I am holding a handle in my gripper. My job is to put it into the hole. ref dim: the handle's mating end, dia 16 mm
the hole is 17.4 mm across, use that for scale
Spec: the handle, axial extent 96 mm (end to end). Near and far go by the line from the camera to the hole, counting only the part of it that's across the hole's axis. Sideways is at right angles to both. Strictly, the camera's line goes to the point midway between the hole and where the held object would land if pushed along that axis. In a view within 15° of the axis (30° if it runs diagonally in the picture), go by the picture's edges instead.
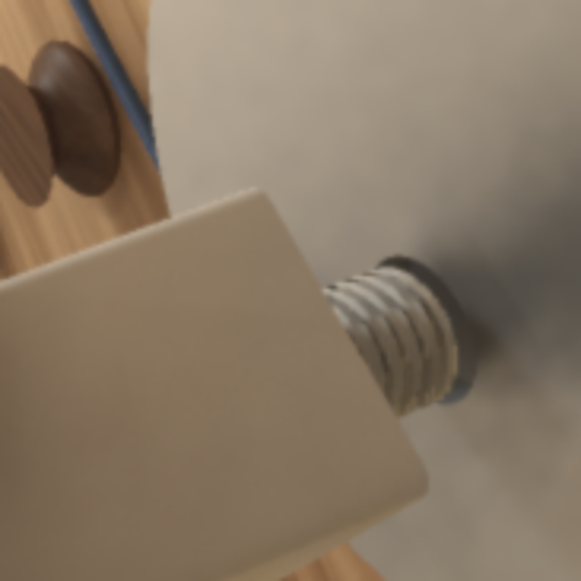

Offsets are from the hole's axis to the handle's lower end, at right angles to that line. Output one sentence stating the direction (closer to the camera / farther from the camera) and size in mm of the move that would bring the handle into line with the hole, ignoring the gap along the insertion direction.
Move it 1.9 mm farther from the camera.

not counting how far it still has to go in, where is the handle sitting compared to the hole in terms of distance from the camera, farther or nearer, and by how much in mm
nearer, 1.9 mm

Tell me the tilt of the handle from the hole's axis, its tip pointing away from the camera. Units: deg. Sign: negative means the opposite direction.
5

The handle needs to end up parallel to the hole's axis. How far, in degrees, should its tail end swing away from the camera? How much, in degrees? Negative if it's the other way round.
5

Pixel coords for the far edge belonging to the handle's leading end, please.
(369, 350)

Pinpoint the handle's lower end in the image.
(406, 334)

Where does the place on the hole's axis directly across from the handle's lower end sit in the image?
(398, 339)

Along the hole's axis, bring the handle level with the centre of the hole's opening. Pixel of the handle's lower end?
(428, 325)

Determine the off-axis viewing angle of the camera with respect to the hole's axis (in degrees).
55°

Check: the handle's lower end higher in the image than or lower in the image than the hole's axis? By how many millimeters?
higher, 0.1 mm

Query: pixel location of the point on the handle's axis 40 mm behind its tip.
(104, 455)

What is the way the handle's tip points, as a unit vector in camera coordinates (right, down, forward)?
[0.87, -0.23, 0.44]
